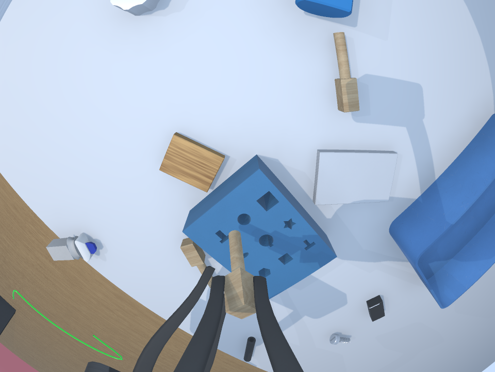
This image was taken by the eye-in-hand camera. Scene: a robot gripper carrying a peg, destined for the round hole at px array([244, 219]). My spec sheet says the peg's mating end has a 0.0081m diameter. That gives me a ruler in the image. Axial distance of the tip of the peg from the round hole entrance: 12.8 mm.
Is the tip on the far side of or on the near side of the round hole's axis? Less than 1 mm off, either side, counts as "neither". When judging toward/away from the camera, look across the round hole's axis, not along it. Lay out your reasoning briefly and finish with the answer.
Tip at x=234, y=234, round hole at x=244, y=219
Gap along the axis ≈ 12.8 mm
Pushed straight in, it lands at x=235, y=224
Its miss has a component of 4.9 px to the far side
Scale that way ≈ 1.21 px/mm
Offset = 4.9 / 1.21 = 4.0 mm
Answer: Far side
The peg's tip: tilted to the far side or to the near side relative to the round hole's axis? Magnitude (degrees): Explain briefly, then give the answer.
If it were straight, the peg would be seen about 35° from end-on
It's seen about 45° from end-on
Its back end leans 45 - 35 = 10° to the far side, so its tip points to the near side
Answer: Near side, 10°
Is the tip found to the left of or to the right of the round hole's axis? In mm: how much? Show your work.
Tip at x=234, y=234, round hole at x=244, y=219
Gap along the axis ≈ 12.8 mm
Pushed straight in, it lands at x=235, y=224
Its miss has a component of 9.0 px left
Scale that way ≈ 1.43 px/mm
Offset = 9.0 / 1.43 = 6.3 mm
Answer: Left, 6.3 mm
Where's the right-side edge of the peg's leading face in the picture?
x=240, y=234
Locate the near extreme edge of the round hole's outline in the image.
x=244, y=213
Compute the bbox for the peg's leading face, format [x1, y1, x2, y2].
[228, 230, 240, 238]
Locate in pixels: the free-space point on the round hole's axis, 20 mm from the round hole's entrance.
x=244, y=235
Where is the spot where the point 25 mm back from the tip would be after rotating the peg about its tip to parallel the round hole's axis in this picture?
x=233, y=258
